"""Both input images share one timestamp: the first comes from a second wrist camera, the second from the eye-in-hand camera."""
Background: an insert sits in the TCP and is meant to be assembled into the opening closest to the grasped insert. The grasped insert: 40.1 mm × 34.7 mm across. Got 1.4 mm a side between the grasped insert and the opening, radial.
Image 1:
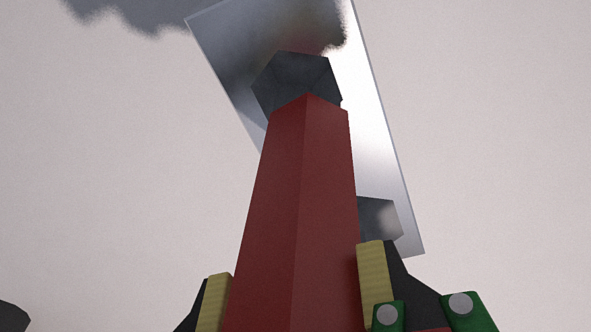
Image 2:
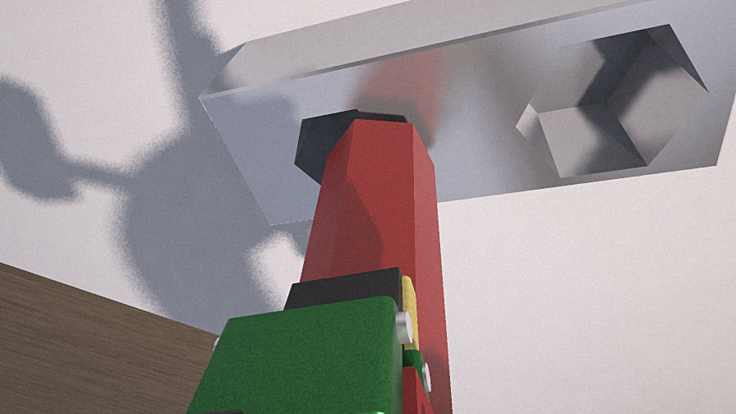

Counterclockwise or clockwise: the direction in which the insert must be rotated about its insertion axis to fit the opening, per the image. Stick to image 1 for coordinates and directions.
counterclockwise
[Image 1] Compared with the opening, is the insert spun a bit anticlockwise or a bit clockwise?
clockwise
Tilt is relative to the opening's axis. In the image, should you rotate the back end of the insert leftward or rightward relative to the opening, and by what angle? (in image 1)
Rightward, 2°
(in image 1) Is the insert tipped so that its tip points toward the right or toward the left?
Its tip points toward the right.
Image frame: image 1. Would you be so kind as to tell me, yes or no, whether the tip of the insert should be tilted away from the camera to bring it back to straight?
Yes
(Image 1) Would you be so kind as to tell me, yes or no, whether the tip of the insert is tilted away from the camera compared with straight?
No
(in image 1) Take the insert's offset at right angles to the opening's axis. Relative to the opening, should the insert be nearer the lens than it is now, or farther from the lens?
Nearer
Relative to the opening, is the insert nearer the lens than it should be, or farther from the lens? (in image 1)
Farther
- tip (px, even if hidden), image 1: (309, 129)
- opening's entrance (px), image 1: (297, 93)
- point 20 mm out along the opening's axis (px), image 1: (295, 114)
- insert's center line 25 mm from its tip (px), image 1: (307, 162)
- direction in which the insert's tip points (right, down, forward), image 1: [0.06, -0.64, 0.77]
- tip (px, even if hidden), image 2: (380, 159)
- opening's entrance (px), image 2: (343, 155)
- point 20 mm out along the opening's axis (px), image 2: (335, 186)
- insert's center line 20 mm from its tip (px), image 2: (378, 194)
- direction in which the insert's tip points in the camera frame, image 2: [0.06, -0.68, 0.73]
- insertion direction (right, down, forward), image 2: [0.11, -0.65, 0.75]
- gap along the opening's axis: 7.2 mm
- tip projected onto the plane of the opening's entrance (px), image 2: (382, 148)
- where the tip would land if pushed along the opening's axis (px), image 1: (309, 121)
